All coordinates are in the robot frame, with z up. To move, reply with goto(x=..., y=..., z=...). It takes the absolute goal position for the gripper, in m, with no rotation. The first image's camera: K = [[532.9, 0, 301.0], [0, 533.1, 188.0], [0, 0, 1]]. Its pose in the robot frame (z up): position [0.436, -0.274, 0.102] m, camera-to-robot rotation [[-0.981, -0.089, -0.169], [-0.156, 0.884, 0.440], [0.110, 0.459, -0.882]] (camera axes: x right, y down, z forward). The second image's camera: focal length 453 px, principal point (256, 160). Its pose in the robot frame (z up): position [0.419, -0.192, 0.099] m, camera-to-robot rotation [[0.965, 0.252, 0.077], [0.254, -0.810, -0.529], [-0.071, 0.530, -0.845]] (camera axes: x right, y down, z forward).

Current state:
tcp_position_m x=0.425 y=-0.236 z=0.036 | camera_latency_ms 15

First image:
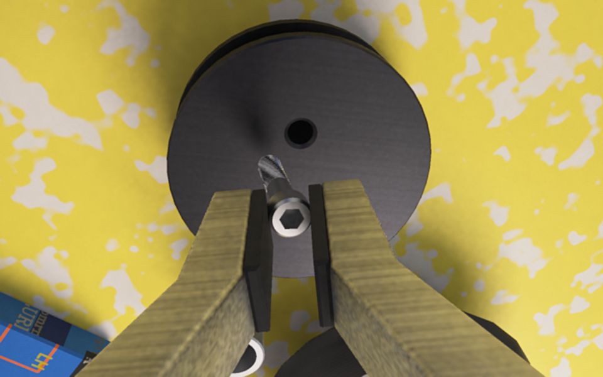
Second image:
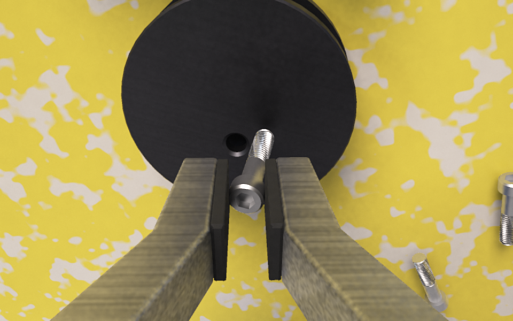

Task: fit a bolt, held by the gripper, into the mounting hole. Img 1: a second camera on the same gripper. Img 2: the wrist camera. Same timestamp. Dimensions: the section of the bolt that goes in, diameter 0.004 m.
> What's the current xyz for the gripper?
x=0.425 y=-0.236 z=0.036

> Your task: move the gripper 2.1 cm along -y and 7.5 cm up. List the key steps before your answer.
Now at x=0.425 y=-0.236 z=0.036
Move by x=0.000 y=-0.021 z=0.075
x: 0.425 + 0.000 = 0.425
y: -0.236 - 0.021 = -0.257
z: 0.036 + 0.075 = 0.111
Answer: goto(x=0.425, y=-0.257, z=0.111)

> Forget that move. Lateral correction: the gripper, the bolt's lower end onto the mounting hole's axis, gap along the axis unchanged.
goto(x=0.420, y=-0.241, z=0.036)
